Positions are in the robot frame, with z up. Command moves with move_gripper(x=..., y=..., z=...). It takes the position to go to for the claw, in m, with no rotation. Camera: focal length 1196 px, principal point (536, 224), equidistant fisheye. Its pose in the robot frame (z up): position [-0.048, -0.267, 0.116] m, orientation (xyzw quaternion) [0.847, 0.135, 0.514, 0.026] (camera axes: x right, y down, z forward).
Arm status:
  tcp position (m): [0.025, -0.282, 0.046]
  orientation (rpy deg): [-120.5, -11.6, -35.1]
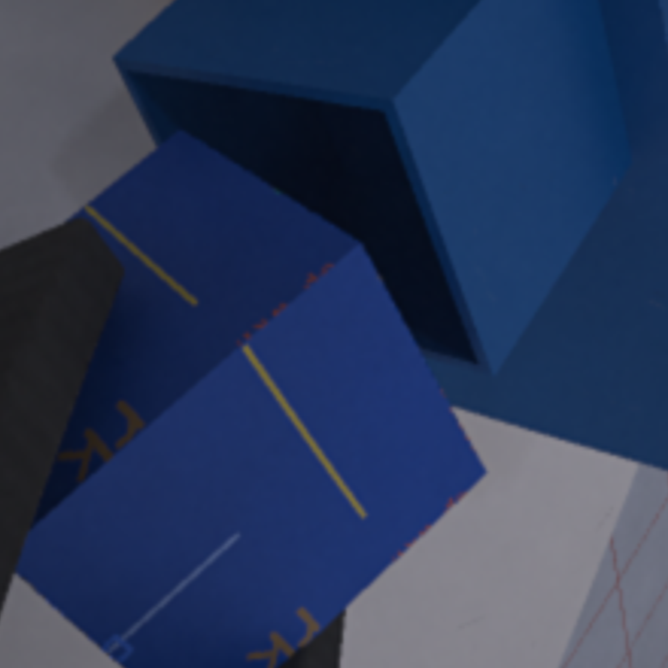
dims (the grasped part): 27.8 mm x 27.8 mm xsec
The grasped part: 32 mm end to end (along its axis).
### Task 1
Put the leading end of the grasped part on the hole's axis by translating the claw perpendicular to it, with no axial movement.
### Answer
move_gripper(x=0.022, y=-0.280, z=0.041)
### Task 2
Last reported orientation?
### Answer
[-120.5, -11.6, -35.1]
